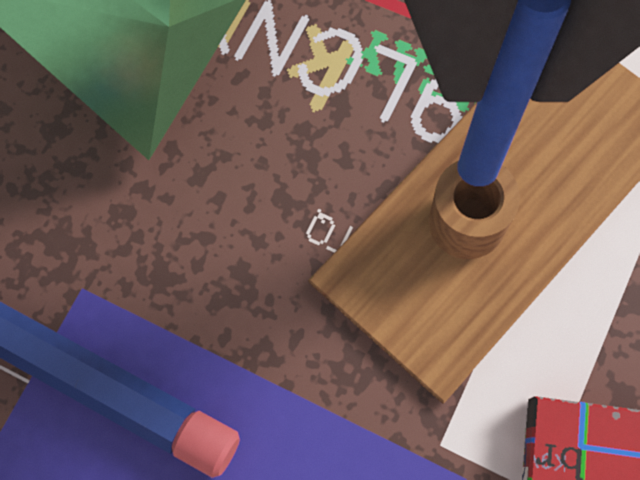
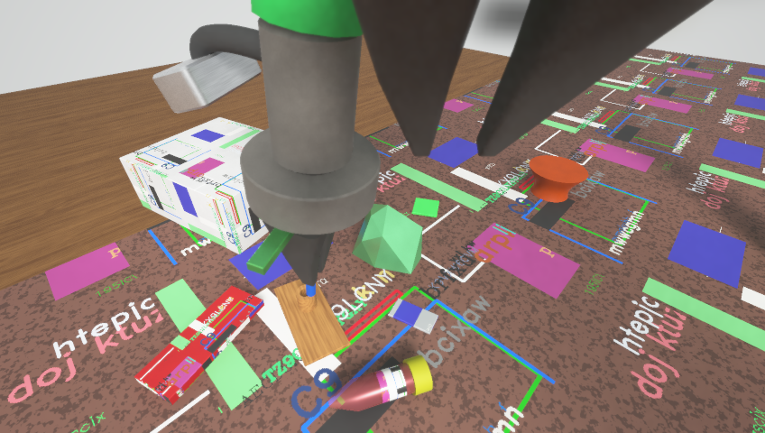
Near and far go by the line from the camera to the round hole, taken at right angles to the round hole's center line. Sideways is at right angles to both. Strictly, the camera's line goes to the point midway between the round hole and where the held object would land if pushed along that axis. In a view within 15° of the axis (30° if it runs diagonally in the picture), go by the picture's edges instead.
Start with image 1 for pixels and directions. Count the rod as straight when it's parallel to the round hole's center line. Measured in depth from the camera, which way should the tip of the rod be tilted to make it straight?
Away from the camera

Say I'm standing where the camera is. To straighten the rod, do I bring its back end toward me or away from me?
Toward

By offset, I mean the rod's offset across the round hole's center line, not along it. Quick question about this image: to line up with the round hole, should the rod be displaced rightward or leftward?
It should be displaced rightward.

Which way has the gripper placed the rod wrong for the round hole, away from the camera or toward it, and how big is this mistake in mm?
Away from the camera, 5 mm.

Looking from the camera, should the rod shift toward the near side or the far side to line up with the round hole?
Near side

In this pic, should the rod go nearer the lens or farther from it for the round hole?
Nearer
